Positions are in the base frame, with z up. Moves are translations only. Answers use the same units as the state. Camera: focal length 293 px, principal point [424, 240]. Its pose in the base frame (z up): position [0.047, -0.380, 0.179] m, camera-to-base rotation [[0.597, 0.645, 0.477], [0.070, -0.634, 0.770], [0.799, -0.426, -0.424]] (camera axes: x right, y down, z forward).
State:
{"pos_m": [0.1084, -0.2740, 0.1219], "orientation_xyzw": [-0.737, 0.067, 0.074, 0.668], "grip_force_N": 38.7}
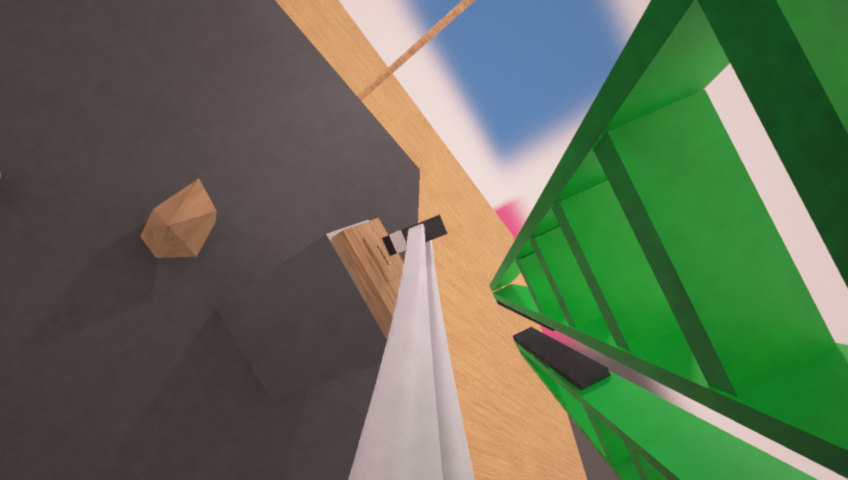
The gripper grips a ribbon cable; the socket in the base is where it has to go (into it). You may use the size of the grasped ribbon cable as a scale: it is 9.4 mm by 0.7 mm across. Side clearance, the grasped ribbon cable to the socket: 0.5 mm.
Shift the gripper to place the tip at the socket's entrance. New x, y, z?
[0.1109, -0.2753, 0.1185]
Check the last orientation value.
[-0.737, 0.067, 0.074, 0.668]
